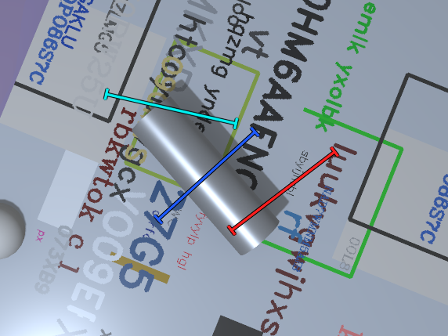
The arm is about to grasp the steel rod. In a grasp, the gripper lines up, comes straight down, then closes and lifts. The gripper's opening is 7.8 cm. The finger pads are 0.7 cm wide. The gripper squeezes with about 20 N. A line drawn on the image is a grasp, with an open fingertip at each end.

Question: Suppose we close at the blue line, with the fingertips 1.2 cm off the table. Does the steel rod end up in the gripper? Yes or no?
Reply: Yes
